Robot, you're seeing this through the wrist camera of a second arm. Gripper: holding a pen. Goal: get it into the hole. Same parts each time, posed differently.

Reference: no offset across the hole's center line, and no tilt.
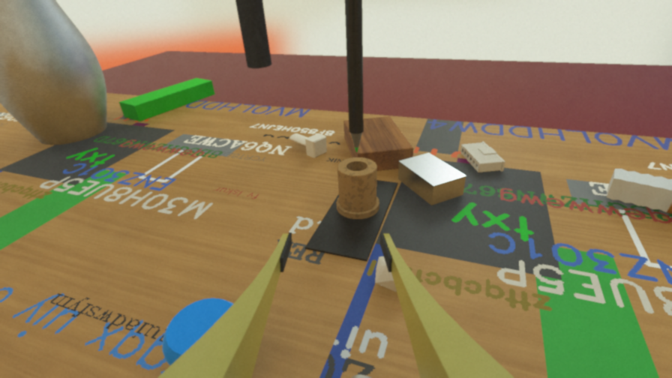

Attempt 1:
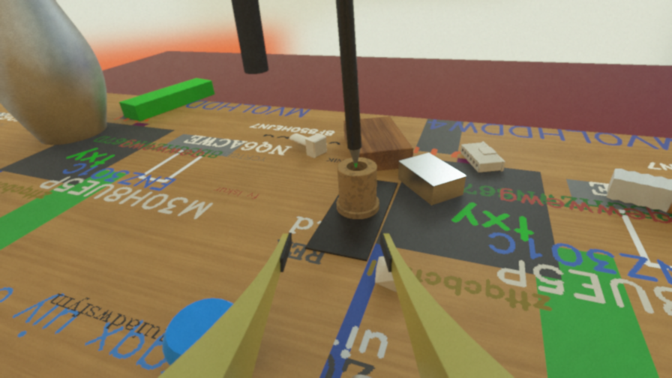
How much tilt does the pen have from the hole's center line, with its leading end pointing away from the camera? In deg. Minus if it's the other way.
0
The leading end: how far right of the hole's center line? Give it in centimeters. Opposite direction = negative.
-0.1
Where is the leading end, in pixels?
[355, 167]

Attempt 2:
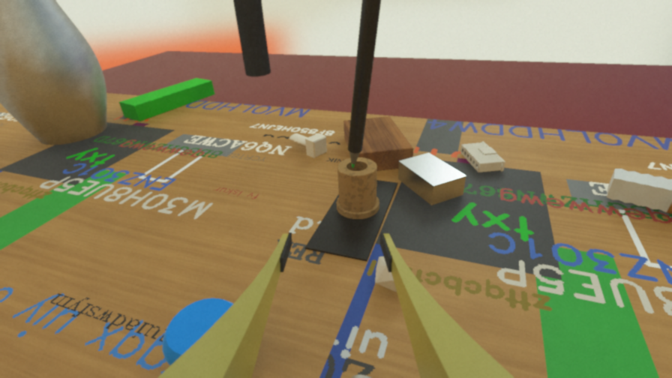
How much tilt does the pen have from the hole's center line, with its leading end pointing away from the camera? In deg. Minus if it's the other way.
8
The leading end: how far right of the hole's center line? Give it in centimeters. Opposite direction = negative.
-0.3
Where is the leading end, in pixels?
[352, 167]
